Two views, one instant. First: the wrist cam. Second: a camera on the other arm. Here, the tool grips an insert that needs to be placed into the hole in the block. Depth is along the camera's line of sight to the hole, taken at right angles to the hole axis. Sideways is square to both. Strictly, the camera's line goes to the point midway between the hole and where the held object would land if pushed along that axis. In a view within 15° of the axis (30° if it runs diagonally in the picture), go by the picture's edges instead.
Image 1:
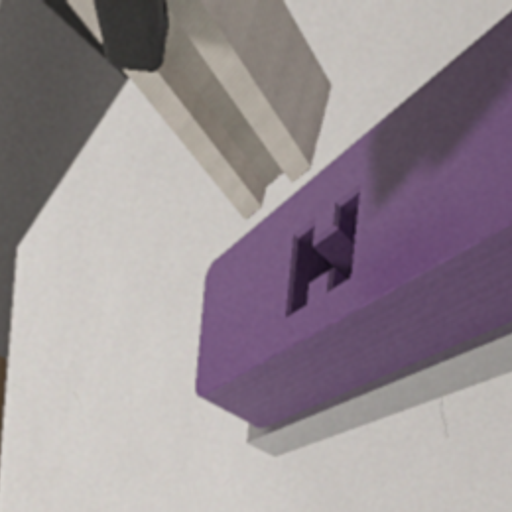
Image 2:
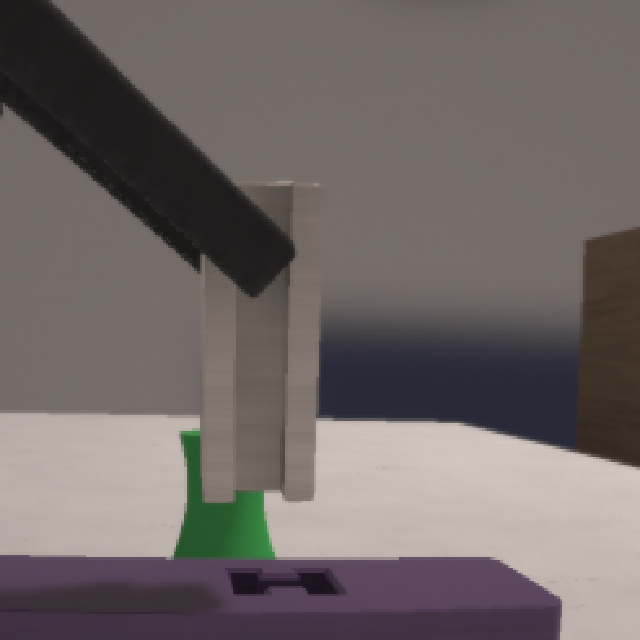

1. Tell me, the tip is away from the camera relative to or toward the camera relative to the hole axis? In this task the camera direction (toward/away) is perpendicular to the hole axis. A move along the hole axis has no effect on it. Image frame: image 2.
Toward
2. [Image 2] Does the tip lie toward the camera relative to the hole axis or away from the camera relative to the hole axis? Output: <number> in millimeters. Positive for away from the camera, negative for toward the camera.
-6
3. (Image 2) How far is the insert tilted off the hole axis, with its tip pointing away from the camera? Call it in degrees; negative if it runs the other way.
12
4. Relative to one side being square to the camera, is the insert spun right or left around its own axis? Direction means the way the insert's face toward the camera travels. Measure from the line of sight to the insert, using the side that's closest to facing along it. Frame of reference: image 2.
Right
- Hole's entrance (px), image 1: (320, 254)
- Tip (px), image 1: (287, 158)
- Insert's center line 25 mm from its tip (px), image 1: (189, 14)
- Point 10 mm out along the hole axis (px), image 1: (289, 226)
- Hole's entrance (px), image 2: (282, 580)
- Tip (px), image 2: (254, 484)
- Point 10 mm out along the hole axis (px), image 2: (283, 523)
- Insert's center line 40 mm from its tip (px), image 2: (259, 236)
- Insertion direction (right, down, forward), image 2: [-0.04, 1.00, 0.08]
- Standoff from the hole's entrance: 17 mm
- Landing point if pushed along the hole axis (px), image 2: (252, 587)
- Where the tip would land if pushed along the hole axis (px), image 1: (343, 216)
